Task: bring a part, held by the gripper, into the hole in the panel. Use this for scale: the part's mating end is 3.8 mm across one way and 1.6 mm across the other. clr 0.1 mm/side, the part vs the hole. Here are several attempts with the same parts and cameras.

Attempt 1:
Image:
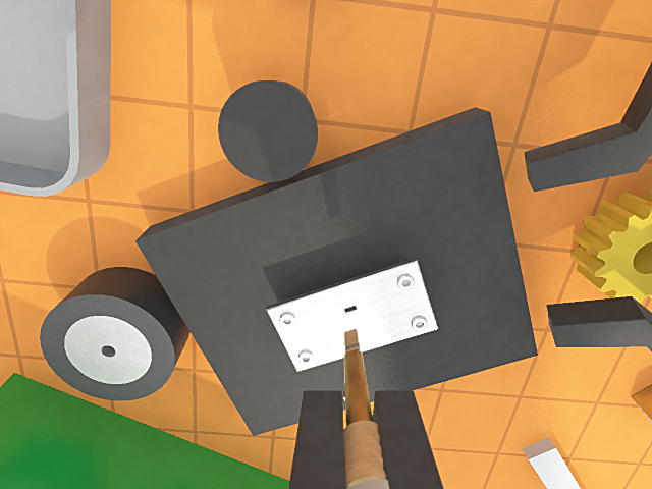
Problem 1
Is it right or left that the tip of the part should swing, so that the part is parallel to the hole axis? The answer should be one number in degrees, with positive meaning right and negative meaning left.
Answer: -1

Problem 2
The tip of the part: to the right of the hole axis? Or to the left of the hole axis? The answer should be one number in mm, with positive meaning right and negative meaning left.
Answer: -0.7

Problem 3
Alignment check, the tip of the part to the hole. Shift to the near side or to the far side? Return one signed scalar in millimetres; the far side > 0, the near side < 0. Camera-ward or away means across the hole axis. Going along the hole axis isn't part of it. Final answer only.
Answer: 2.9
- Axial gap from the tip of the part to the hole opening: 16.4 mm

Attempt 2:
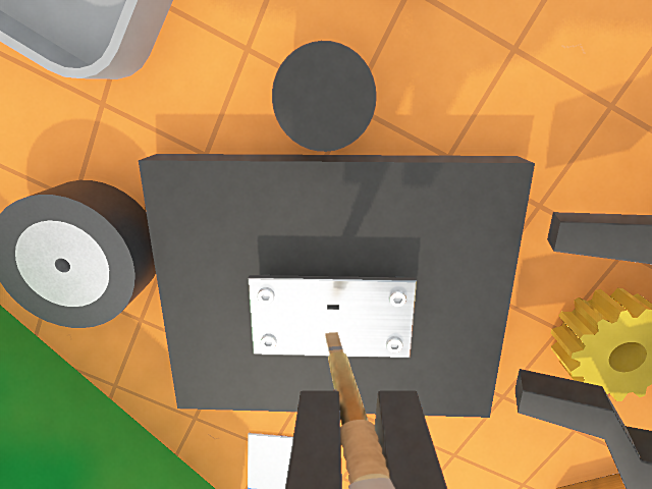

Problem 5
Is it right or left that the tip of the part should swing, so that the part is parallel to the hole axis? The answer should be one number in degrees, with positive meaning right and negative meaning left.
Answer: 10

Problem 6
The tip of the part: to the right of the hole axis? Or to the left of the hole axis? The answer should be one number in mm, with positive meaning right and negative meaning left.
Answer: 0.0

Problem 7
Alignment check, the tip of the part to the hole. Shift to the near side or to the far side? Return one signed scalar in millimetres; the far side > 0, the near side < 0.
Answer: -2.9
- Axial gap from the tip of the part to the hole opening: 10.8 mm

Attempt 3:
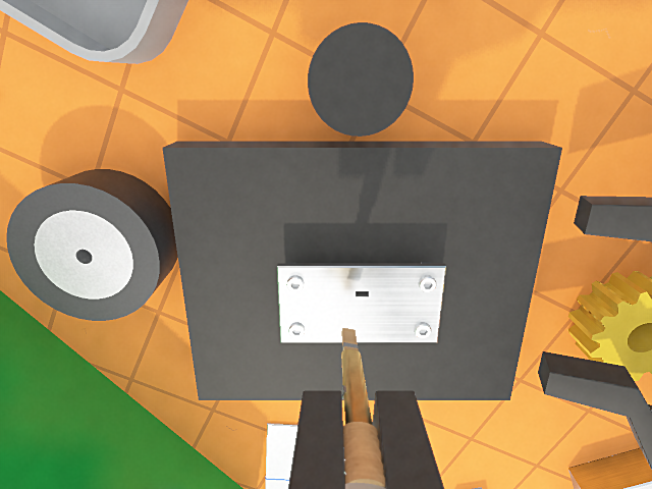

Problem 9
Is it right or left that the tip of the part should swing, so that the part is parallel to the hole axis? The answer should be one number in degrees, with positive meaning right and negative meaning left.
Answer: 1

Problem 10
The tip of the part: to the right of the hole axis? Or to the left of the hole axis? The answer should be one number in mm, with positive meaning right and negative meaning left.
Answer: -5.5

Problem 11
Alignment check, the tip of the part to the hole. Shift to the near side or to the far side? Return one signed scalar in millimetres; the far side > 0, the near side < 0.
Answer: -4.7
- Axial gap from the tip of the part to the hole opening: 11.8 mm

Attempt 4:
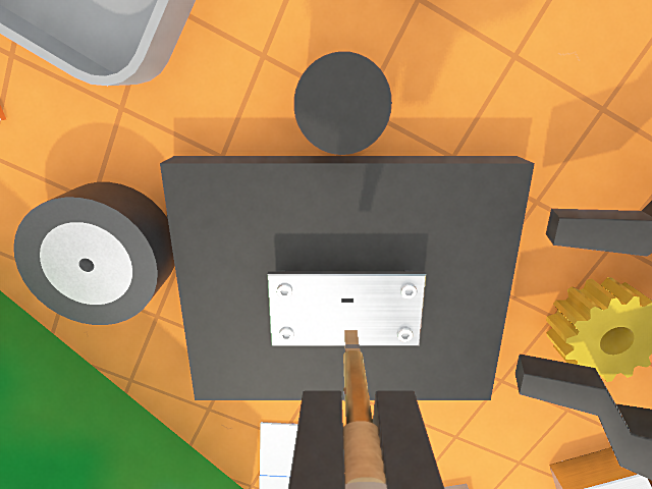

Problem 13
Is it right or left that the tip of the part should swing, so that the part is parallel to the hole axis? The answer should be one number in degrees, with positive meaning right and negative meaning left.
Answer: 0

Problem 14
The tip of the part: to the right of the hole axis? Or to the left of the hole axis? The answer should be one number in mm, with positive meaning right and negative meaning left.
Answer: 0.0

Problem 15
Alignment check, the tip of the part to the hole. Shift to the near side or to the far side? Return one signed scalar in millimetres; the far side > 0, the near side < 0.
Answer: 0.0
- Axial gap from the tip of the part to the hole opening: 18.5 mm

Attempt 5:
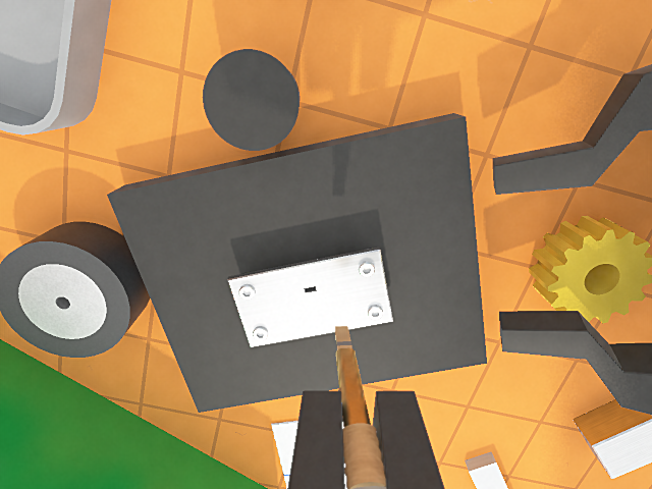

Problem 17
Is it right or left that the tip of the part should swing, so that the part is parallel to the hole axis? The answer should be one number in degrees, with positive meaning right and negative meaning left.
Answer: 4

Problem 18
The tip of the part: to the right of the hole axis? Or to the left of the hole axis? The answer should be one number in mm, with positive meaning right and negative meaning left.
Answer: 9.6

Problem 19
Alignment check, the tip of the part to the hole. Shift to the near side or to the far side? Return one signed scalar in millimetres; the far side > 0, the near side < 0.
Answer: -1.0
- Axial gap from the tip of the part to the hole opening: 21.2 mm

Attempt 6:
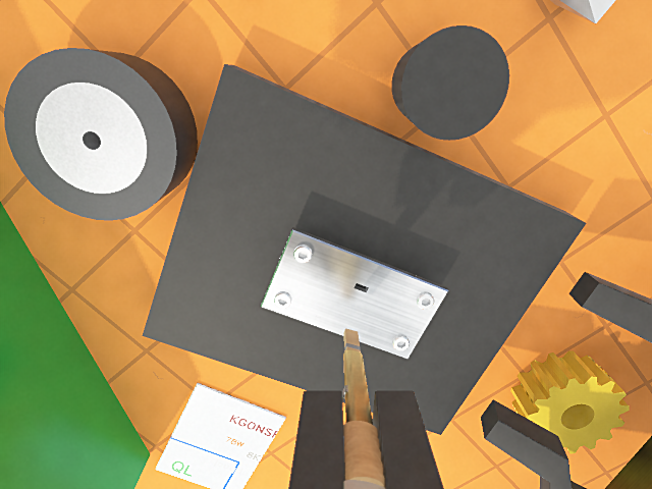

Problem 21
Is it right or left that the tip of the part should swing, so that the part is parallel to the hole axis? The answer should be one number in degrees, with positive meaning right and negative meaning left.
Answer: 0

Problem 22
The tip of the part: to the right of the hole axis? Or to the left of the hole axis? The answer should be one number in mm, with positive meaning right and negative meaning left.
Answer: -4.8

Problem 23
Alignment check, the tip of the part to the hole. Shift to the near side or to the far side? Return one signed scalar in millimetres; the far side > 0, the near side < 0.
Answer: -8.3
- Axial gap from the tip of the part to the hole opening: 10.3 mm

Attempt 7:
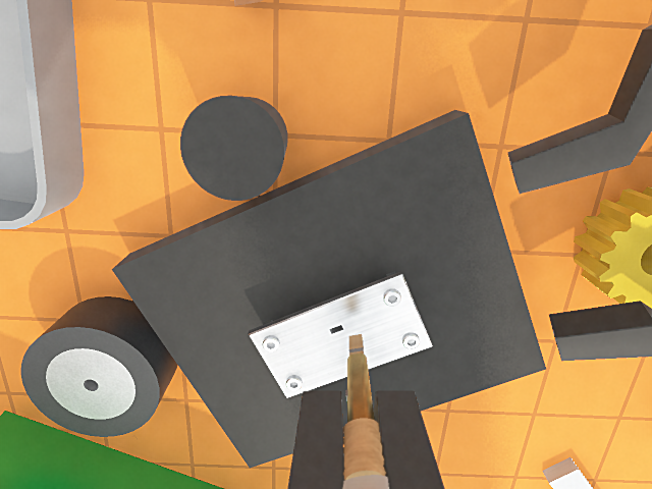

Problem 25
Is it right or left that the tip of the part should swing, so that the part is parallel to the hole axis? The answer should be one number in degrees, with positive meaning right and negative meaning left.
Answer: -2

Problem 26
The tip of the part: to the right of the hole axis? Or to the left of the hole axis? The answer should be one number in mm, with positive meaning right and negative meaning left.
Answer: 5.5

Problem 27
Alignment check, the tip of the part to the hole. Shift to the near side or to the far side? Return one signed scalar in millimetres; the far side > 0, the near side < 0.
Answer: 1.8
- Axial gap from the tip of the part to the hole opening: 7.4 mm
